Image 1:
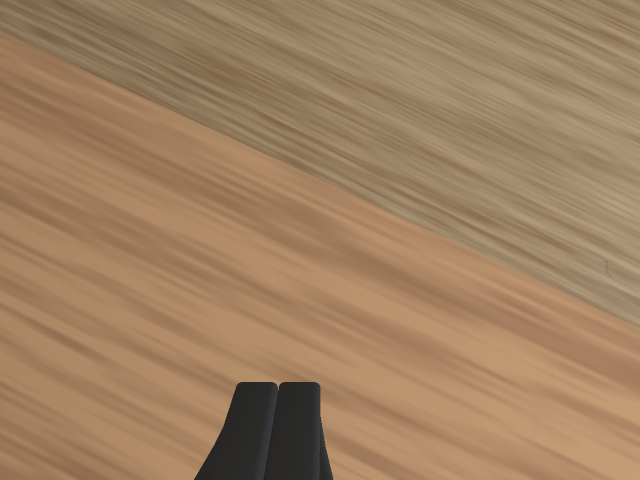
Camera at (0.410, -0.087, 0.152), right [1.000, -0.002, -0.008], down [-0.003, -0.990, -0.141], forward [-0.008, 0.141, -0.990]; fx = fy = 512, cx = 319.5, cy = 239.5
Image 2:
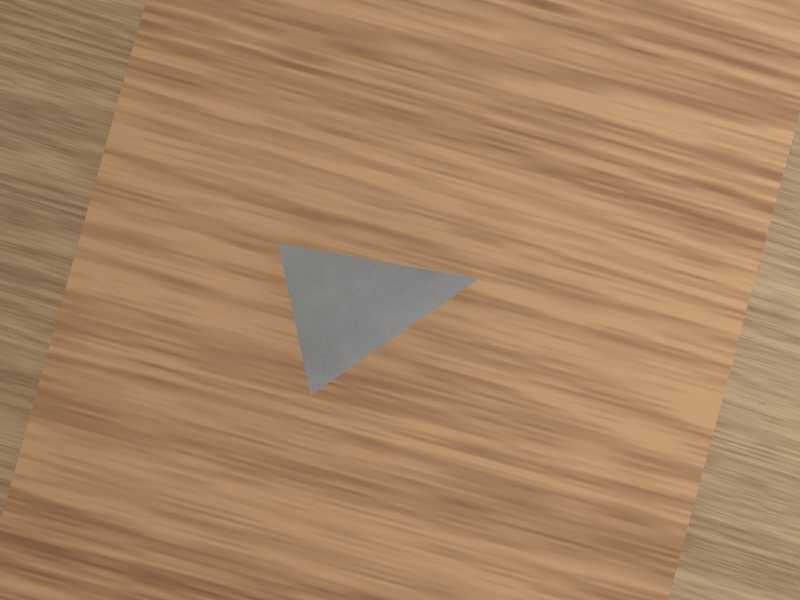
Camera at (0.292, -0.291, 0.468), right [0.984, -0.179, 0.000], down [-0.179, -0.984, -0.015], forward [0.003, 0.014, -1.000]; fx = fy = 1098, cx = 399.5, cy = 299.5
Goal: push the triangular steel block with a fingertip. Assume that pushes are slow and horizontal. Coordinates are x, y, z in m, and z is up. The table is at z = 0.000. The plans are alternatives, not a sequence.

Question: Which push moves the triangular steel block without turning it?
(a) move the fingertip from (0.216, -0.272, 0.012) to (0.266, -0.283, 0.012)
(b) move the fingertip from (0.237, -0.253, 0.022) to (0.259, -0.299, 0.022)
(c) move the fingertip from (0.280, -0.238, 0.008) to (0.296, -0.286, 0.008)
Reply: (a)

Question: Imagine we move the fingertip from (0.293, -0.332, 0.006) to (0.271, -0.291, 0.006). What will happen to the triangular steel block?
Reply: It slides, and turns clockwise by about 25° (seen from above).

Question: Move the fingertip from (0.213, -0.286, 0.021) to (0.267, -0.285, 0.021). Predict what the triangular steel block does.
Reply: It slides along with almost no turn.

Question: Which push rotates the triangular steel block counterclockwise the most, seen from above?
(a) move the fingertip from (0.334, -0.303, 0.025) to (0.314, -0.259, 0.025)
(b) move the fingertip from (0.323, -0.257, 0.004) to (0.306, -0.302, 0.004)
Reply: (a)
